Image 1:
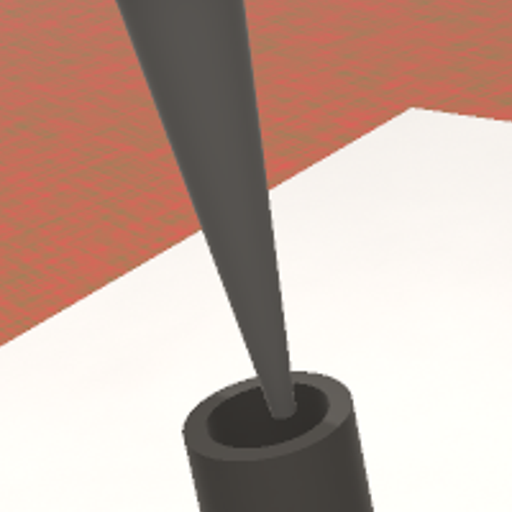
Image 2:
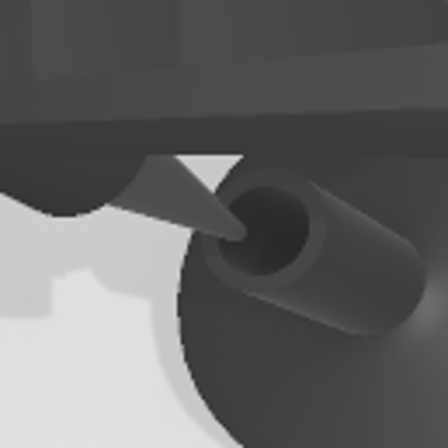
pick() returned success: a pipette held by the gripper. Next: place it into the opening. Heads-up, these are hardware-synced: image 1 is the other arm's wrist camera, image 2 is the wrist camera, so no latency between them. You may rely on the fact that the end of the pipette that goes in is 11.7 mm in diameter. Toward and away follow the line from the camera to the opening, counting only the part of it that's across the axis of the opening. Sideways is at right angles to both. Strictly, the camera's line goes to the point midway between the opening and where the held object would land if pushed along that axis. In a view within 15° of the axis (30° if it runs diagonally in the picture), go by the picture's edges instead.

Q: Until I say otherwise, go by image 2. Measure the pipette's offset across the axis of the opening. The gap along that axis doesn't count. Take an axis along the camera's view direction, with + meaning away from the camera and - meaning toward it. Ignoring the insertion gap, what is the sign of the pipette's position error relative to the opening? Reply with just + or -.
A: +
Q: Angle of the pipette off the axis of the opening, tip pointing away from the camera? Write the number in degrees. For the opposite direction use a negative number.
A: -1
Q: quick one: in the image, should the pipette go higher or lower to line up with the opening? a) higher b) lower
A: a
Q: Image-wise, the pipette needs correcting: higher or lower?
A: Higher
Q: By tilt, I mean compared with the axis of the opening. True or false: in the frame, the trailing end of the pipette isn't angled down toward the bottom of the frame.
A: True
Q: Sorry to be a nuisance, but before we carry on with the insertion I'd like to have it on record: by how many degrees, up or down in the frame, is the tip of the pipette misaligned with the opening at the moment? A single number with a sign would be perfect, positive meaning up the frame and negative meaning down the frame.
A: -2°
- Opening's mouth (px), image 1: (267, 414)
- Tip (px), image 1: (283, 412)
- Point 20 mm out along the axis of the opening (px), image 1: (228, 225)
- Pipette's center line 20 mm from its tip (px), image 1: (237, 224)
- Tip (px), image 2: (238, 232)
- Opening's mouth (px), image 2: (262, 230)
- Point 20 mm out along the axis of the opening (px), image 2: (204, 202)
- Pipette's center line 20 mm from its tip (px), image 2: (178, 197)
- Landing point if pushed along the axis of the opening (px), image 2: (241, 234)
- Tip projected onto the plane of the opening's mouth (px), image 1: (286, 422)
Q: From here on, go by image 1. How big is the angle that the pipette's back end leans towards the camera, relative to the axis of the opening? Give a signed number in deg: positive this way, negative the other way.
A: 1
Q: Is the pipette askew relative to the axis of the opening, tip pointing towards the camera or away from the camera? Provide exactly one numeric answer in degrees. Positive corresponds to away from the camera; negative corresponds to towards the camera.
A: 1
